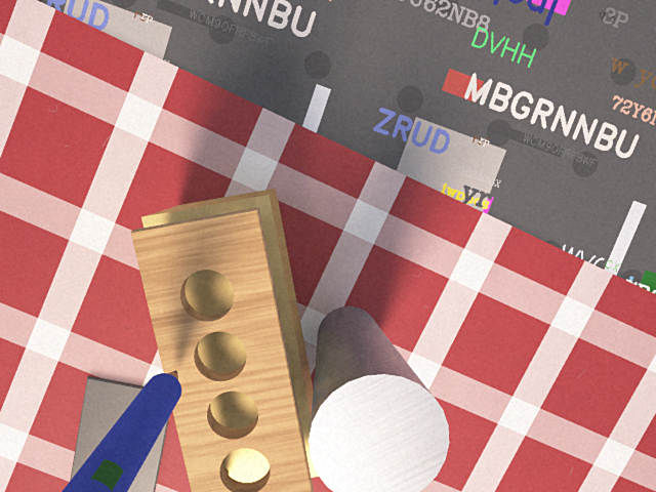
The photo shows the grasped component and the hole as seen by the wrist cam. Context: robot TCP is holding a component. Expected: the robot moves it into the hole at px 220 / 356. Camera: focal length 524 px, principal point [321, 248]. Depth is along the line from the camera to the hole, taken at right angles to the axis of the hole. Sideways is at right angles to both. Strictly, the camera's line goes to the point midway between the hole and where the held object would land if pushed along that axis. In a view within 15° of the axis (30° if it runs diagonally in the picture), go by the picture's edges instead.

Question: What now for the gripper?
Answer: Swing the component's tail end 3 deg away from the camera, pivoting on its leading end. Shift the component 10.4 mm right and 10.0 mm toward the camera. Then slide it straight in.
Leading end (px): [175, 372]
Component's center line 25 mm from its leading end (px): [155, 403]
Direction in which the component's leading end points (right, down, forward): [-0.05, -0.10, 0.99]
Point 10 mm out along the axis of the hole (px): [215, 368]
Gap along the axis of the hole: 1.9 mm
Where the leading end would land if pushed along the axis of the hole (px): [177, 369]
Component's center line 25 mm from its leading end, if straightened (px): [154, 408]
